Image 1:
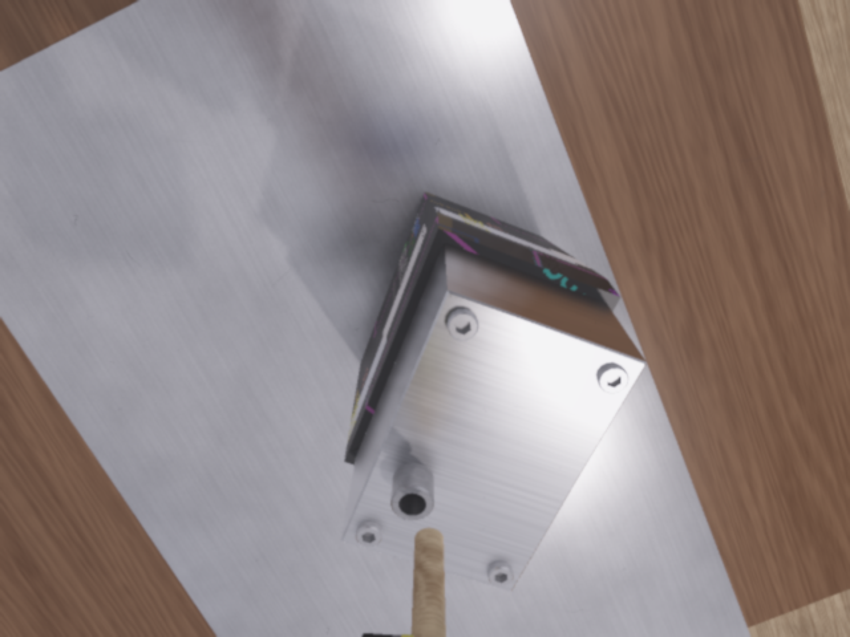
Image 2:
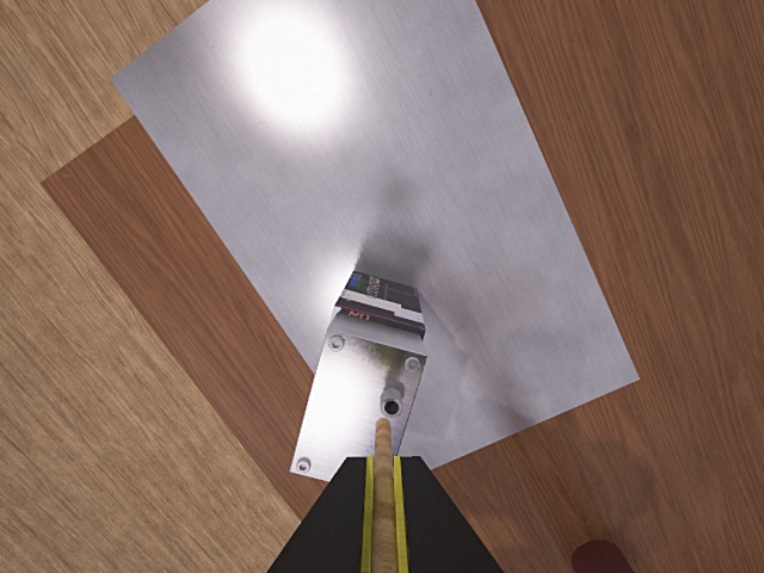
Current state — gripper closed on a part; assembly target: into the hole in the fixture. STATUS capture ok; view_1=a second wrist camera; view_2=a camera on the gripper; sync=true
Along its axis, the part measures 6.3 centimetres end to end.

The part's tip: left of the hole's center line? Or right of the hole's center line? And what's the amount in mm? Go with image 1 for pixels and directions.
right, 3.6 mm

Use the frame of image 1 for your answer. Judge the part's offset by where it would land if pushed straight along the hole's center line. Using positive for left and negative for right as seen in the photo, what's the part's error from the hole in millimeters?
-3.6 mm

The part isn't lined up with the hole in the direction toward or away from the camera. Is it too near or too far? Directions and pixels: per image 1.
Too near

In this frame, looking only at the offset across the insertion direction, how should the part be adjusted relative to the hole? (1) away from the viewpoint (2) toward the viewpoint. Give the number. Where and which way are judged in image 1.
1

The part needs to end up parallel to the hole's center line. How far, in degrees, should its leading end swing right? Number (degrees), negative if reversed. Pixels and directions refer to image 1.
0

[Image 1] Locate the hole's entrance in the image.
(412, 504)

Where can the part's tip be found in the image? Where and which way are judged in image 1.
(429, 536)

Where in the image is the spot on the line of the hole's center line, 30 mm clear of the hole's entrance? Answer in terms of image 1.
(407, 620)

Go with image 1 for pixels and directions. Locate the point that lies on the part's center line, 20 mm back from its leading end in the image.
(428, 620)

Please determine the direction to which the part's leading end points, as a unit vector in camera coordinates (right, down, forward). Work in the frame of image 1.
[0.01, -0.40, 0.92]

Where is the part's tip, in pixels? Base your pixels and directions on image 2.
(383, 423)

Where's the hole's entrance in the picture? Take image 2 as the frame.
(391, 407)

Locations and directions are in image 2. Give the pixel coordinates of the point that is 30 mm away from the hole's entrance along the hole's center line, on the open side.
(394, 452)

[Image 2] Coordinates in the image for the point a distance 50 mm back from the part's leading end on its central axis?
(384, 536)

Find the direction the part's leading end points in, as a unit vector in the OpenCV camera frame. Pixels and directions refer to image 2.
[0.00, -0.13, 0.99]

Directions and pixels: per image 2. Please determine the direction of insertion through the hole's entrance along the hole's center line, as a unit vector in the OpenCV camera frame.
[0.00, -0.13, 0.99]

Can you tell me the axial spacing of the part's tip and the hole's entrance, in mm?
10.5 mm

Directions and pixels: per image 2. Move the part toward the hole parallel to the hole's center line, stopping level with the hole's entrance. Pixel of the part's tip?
(383, 410)

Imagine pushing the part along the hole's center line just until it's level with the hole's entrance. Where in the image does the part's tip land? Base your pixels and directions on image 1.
(429, 502)

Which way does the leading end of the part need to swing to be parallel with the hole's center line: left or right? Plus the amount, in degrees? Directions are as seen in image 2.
0 deg
